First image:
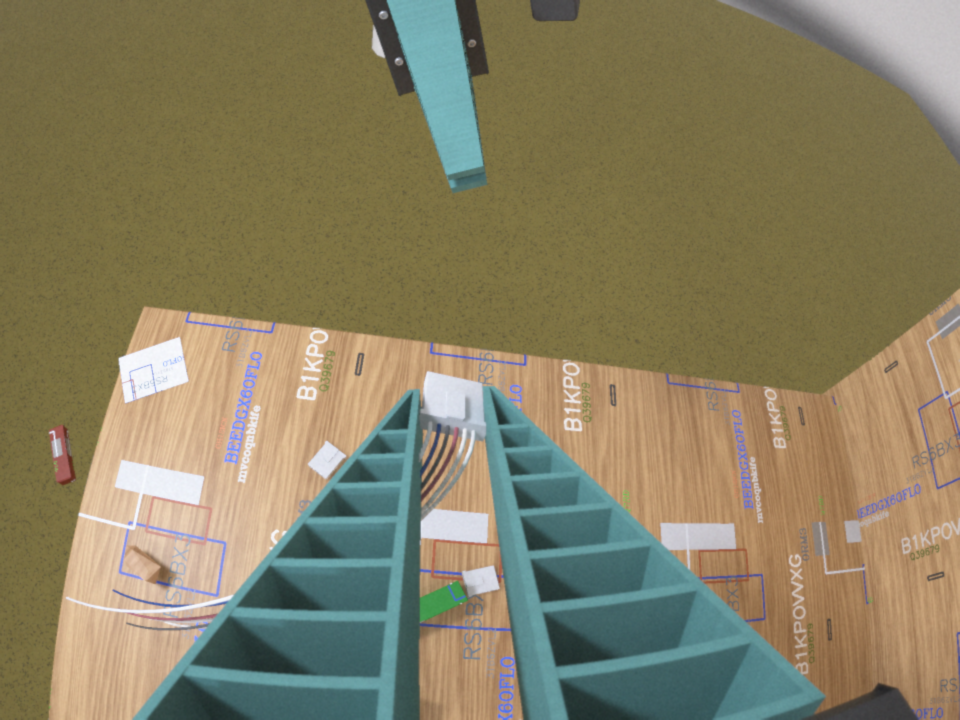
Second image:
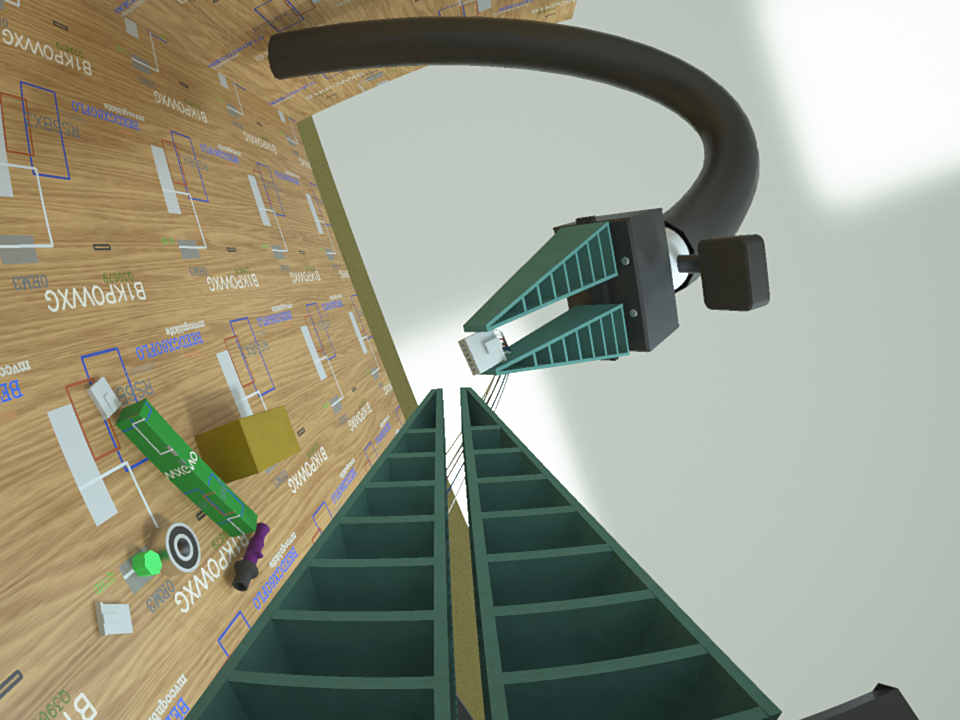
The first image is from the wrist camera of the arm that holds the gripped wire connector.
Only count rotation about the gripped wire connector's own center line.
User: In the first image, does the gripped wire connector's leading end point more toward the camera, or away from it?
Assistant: Away
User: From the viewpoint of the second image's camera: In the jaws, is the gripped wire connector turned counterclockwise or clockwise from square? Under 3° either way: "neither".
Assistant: Counterclockwise
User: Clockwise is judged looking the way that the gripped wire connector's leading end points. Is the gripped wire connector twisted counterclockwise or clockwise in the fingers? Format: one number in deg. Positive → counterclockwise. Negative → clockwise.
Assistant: -16
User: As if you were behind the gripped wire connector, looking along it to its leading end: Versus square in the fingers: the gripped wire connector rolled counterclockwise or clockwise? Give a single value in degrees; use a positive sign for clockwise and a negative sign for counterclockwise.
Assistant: 16
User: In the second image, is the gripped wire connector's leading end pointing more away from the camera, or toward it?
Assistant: Toward
